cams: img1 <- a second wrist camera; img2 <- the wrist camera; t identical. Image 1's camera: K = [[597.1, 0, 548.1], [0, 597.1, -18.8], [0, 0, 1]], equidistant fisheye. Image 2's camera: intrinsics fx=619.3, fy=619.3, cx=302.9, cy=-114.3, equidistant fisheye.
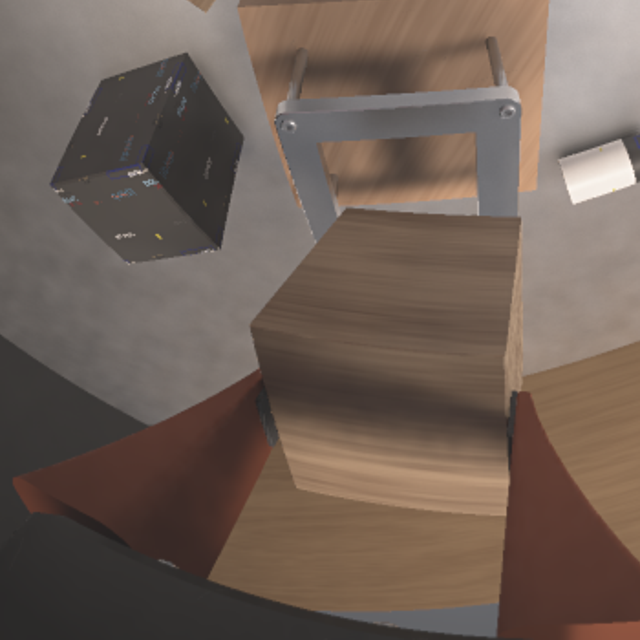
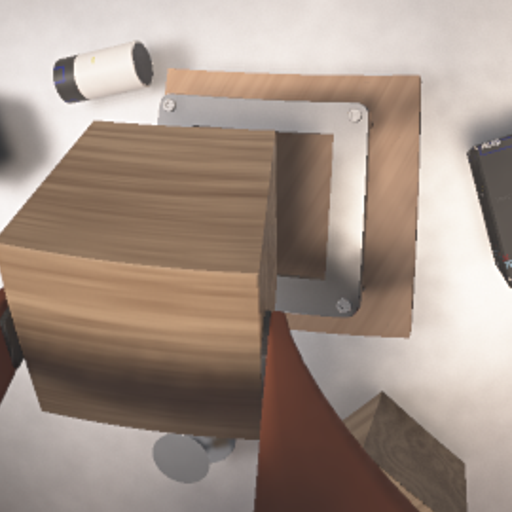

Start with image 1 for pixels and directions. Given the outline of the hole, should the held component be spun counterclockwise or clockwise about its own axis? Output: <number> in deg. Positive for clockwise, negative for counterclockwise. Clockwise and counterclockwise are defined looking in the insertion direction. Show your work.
Across its leading end, its midline runs from [355, 281] to [522, 292]
Matched to the hole, that would run from [355, 281] to [522, 292]
So it's rolled about 0°
So: 0

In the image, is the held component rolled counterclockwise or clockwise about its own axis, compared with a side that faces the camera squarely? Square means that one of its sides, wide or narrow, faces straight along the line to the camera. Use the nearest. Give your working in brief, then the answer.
Across its leading end, its midline runs from [355, 281] to [522, 292]
Square to the camera, that would run from [356, 258] to [518, 315]
So it's rolled about 19° counterclockwise
So: counterclockwise

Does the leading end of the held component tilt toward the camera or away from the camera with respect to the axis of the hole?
away

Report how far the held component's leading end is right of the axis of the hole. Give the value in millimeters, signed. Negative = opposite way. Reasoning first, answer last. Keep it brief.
Leading end at [436, 288], hole at [403, 190]
Gap along the axis ≈ 47.6 mm
Pushed straight in, it lands at [426, 186]
Its miss has a component of 23.0 px right
Scale that way ≈ 2.5 px/mm
Offset = 23.0 / 2.5 = 9.2 mm
So: 9.2
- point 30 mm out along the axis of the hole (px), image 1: [407, 251]
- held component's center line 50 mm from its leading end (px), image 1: [405, 376]
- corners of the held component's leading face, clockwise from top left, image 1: [346, 206], [521, 216], [523, 358], [364, 346]
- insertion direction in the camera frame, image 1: [-0.21, -0.50, 0.84]
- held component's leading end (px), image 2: [187, 204]
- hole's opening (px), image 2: [255, 202]
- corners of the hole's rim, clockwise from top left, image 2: [192, 125], [333, 133], [325, 280], [180, 262]
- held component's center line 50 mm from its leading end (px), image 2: [155, 295]
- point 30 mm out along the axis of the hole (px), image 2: [231, 203]
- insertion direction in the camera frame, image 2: [0.21, 0.45, 0.87]
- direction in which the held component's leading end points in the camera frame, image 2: [0.00, -0.03, 1.00]
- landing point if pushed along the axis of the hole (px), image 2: [233, 202]
